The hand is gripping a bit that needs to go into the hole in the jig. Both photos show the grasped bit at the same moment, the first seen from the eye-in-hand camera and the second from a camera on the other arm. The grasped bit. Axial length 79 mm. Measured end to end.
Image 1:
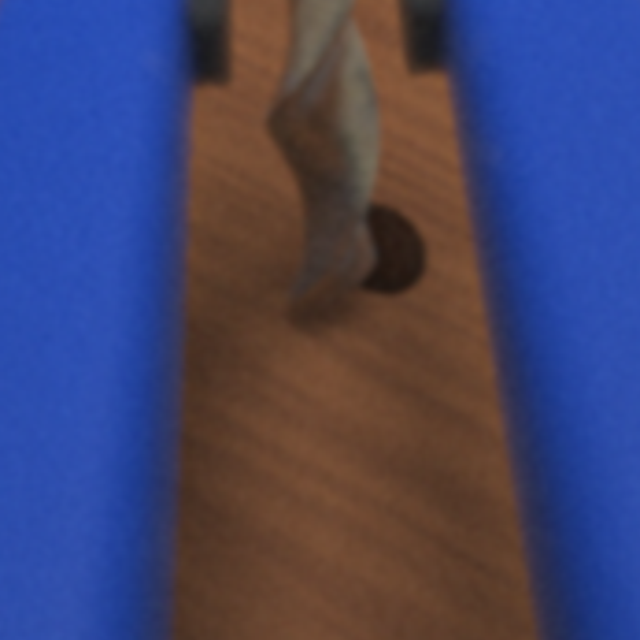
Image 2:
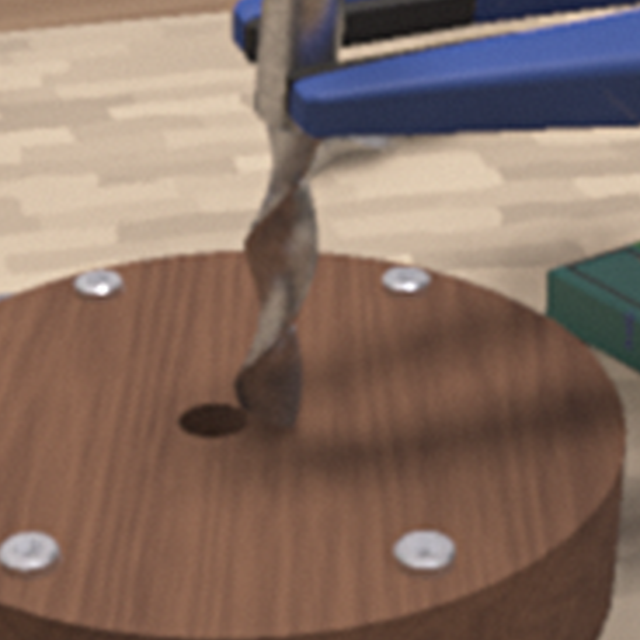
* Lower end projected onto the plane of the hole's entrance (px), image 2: (266, 428)
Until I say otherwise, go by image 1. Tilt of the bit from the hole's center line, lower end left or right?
Right
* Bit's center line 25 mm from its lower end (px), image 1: (317, 50)
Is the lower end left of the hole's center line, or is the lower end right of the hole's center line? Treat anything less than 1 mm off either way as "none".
Left
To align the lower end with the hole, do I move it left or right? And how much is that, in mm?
Right, 3 mm
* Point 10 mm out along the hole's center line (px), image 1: (404, 168)
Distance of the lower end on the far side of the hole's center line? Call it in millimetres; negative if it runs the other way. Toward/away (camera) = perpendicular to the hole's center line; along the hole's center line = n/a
-7
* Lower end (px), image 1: (331, 276)
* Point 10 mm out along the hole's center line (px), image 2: (209, 349)
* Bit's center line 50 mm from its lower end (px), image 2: (297, 66)
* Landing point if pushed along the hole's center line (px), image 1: (324, 296)
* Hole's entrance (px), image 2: (213, 420)
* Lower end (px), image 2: (266, 409)
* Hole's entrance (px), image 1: (376, 246)
